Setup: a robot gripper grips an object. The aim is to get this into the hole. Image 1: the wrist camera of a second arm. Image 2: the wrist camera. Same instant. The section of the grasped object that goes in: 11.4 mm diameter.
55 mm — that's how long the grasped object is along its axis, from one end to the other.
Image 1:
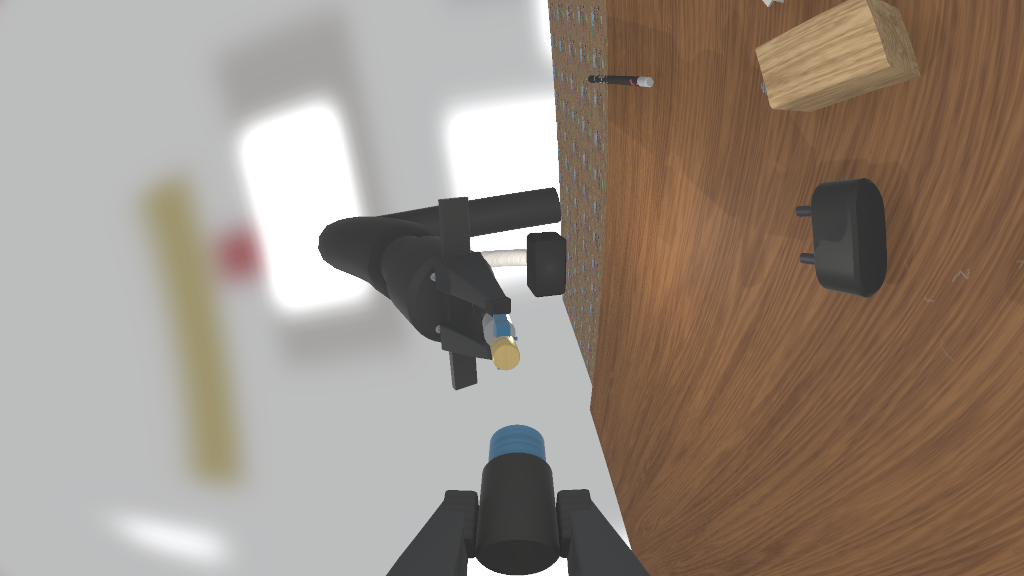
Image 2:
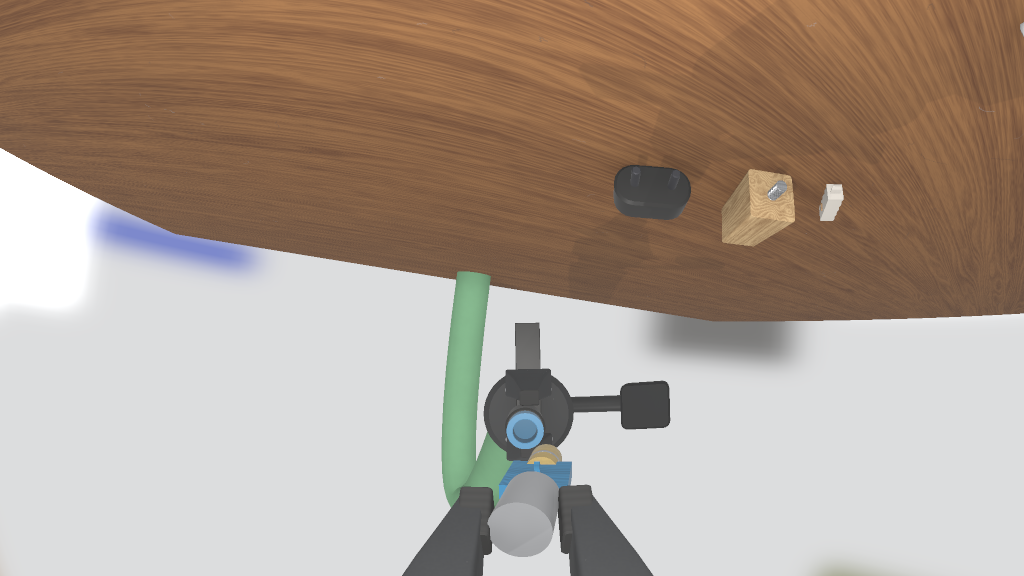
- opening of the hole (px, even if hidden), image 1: (517, 445)
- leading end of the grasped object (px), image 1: (506, 357)
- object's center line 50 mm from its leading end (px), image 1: (497, 324)
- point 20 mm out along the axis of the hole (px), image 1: (516, 407)
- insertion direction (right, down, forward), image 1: [-0.01, 0.34, -0.94]
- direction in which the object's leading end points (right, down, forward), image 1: [0.11, 0.18, -0.98]
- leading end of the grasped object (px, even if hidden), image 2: (546, 458)
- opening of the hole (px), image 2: (525, 431)
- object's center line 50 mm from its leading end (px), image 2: (523, 521)
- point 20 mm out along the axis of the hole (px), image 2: (525, 437)
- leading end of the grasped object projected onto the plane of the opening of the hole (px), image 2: (541, 439)
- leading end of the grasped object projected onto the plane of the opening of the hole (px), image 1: (503, 427)
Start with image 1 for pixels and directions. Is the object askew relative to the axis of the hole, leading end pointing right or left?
right
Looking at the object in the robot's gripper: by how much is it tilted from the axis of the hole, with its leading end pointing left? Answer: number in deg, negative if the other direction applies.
-7
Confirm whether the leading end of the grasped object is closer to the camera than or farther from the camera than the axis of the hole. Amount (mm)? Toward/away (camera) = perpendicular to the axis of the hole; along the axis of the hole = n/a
closer, 7.6 mm
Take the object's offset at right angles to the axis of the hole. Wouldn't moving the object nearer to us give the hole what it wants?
No
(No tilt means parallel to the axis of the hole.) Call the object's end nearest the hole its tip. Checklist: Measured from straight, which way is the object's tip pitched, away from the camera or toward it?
The tip is pitched 10° toward the camera.
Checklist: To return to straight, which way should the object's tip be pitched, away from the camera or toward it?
The tip should be pitched 10° away from the camera.
